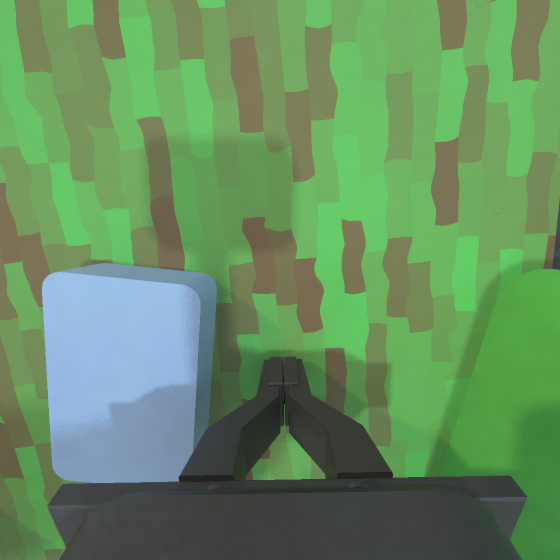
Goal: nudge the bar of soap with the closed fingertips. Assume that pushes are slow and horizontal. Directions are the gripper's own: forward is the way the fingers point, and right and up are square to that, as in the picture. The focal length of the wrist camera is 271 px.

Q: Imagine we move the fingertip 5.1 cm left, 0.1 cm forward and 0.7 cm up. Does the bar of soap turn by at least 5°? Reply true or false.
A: false

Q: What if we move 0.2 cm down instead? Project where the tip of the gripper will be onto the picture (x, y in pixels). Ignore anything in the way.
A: (283, 380)

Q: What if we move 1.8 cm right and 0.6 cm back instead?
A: (324, 384)
